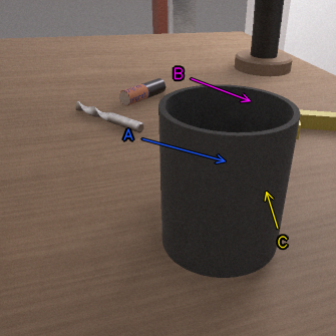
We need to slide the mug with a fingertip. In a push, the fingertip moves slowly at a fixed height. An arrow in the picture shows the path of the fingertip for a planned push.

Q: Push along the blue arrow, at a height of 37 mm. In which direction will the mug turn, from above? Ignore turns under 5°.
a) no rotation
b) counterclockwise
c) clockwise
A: c

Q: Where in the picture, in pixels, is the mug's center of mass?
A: (217, 182)

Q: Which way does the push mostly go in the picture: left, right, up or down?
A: right

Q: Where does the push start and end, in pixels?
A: From (142, 139) to (224, 161)
